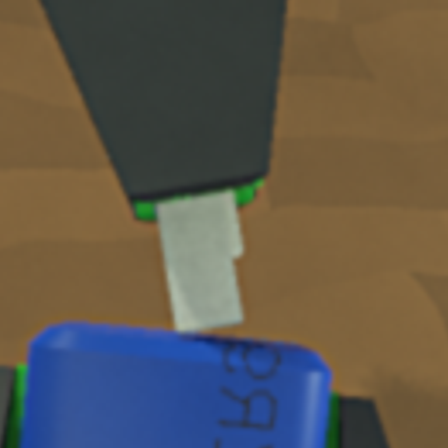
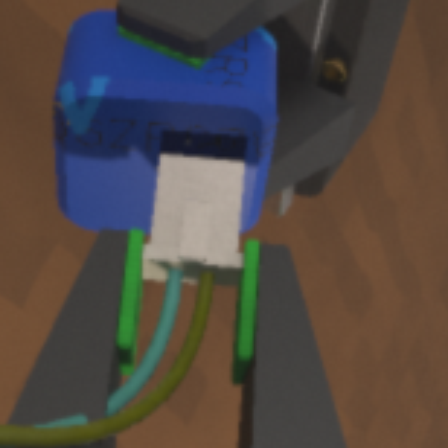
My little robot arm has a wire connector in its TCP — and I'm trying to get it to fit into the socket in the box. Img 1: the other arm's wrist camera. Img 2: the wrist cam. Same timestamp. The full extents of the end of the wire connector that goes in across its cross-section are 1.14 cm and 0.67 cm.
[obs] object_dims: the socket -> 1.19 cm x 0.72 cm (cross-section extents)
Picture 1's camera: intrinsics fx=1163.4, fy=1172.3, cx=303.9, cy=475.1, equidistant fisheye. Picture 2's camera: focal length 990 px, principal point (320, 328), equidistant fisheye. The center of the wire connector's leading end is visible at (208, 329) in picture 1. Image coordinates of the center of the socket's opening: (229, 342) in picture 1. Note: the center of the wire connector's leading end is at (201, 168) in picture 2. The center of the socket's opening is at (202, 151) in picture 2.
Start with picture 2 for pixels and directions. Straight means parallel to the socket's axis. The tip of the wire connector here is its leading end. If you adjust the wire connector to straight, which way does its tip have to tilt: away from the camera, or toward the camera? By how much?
Away from the camera, 15.4 degrees
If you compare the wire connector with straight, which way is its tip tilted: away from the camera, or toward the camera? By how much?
Toward the camera, 15.4 degrees
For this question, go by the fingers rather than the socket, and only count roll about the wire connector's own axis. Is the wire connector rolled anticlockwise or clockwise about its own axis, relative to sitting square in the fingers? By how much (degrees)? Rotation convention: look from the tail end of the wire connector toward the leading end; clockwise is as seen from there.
0.0°
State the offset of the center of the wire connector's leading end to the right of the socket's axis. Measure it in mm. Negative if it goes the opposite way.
0.0
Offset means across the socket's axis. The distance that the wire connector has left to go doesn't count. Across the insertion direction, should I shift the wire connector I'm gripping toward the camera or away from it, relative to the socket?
I should shift it toward the camera.
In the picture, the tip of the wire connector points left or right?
right
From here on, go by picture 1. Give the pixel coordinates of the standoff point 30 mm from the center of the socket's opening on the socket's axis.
(259, 60)
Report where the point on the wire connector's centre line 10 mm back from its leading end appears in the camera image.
(193, 235)
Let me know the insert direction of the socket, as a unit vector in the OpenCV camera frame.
[-0.11, 0.98, 0.14]
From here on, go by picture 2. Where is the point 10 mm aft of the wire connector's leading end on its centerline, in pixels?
(195, 234)
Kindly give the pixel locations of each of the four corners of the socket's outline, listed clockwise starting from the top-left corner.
(160, 129), (248, 136), (243, 171), (158, 165)
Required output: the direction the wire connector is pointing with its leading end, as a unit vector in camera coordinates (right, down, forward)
[0.04, -0.95, 0.32]
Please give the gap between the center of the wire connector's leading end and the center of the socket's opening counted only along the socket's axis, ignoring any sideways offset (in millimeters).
1.2
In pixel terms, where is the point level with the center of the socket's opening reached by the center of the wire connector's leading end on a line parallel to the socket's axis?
(201, 162)
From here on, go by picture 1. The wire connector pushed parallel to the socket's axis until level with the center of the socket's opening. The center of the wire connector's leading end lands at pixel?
(207, 340)
